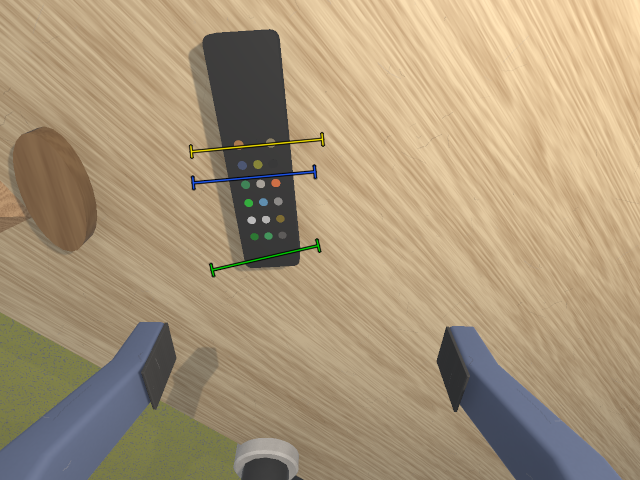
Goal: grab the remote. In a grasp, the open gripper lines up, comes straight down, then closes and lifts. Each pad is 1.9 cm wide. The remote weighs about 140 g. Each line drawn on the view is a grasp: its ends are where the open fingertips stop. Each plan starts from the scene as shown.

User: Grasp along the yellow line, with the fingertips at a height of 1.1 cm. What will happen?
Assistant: It's held firmly, and lifts cleanly.

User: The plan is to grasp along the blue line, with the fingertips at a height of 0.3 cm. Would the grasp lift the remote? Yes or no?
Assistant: Yes
